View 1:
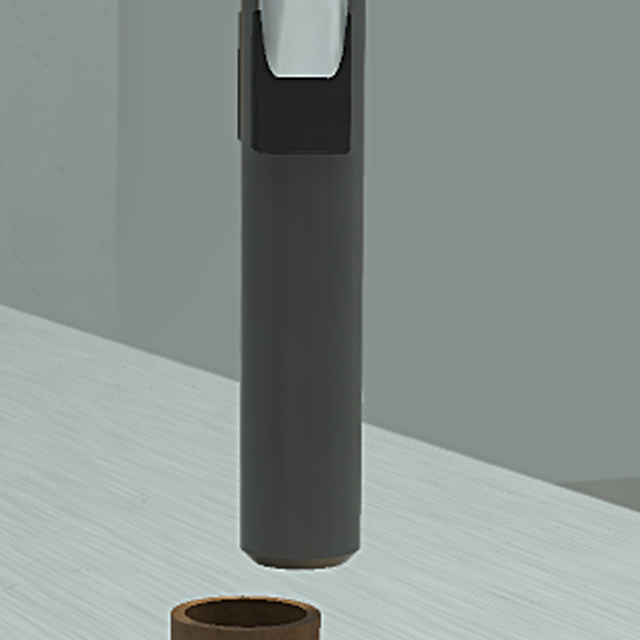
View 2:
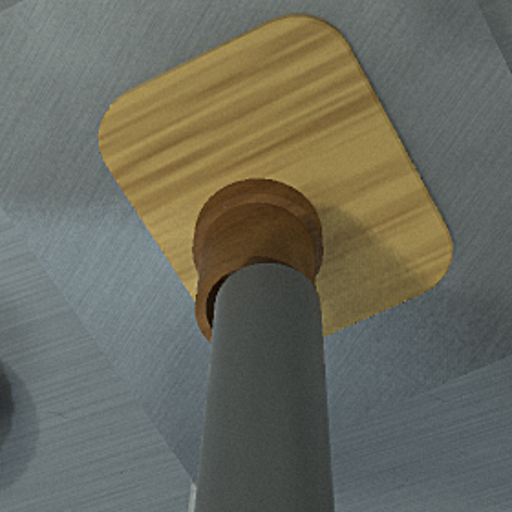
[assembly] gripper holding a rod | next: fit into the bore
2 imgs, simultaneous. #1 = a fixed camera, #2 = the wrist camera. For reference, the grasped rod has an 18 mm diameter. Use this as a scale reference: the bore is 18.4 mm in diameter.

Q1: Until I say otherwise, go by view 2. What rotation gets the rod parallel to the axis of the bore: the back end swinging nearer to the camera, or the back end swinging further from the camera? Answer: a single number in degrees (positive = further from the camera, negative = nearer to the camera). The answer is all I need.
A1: -1
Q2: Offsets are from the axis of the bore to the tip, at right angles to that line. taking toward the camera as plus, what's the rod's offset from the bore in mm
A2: +8 mm
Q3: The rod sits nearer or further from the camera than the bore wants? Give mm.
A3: Nearer, 8 mm.
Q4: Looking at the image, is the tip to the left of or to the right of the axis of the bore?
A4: Right
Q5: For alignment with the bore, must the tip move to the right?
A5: No
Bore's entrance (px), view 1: x=246, y=612
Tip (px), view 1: x=300, y=559
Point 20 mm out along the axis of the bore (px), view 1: x=248, y=481
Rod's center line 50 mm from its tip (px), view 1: x=302, y=223
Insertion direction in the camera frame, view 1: [-0.03, 0.99, 0.15]
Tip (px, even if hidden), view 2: x=268, y=301
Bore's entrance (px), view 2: x=255, y=309
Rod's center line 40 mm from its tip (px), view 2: x=265, y=488
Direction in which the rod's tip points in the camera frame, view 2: [0.00, -0.33, 0.94]
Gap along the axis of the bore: 9 mm
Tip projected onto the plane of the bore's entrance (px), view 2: x=268, y=272
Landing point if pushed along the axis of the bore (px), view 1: x=299, y=615
